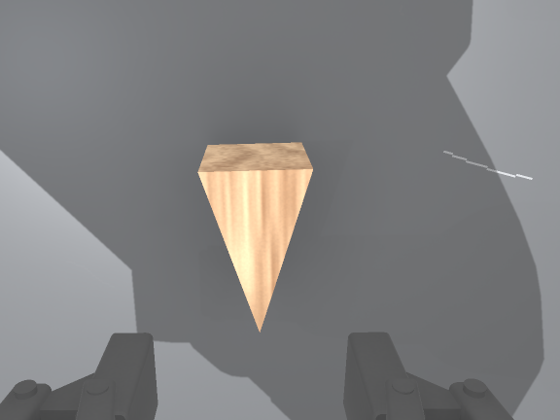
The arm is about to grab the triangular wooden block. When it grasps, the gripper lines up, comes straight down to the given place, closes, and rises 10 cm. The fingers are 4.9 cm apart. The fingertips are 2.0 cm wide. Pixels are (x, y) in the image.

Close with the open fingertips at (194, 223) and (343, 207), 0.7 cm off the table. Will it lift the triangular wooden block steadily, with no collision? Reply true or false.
true
